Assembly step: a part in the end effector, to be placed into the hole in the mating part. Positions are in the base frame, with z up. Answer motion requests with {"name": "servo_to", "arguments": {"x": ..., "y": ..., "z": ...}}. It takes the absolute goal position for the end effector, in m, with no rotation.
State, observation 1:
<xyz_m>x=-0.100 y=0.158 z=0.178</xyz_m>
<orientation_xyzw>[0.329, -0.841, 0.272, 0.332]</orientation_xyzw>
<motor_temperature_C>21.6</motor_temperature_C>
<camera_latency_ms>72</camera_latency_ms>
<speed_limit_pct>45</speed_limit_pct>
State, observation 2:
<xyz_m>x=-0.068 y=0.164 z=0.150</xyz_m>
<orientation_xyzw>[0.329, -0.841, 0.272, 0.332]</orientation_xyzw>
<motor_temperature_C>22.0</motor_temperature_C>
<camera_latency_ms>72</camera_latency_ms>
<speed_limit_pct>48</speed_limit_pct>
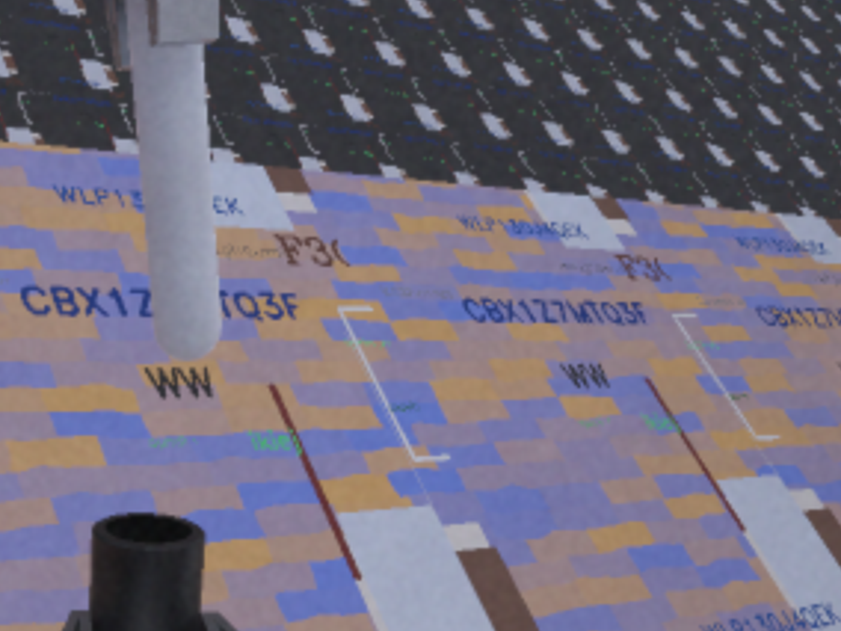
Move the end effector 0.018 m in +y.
{"name": "servo_to", "arguments": {"x": -0.068, "y": 0.182, "z": 0.150}}
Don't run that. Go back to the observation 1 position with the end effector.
{"name": "servo_to", "arguments": {"x": -0.100, "y": 0.158, "z": 0.178}}
